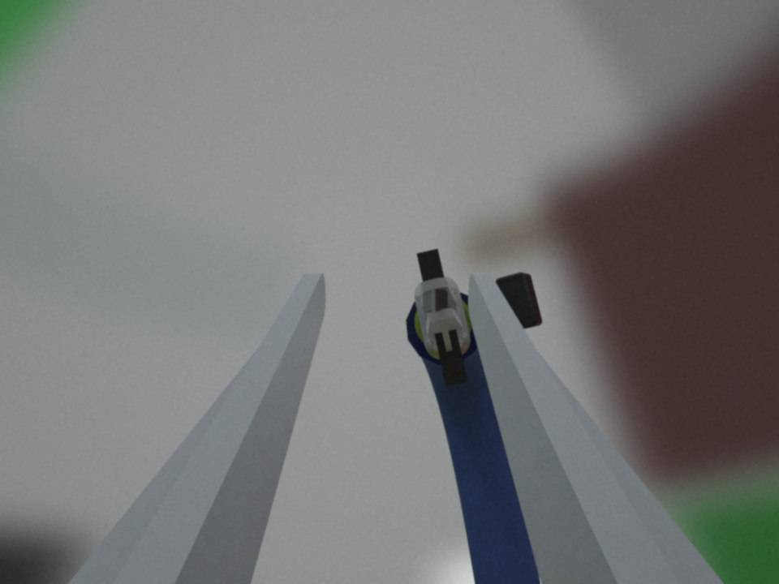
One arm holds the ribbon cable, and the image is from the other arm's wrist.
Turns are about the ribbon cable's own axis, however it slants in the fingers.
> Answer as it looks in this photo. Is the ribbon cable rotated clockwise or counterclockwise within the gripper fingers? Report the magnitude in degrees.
Clockwise, 13°
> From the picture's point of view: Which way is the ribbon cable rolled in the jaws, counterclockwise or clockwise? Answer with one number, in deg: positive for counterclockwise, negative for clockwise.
-13
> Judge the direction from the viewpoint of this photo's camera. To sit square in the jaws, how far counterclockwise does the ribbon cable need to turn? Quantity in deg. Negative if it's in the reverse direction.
13
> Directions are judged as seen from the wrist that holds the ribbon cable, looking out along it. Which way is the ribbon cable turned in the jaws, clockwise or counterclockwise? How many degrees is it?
Counterclockwise, 13°
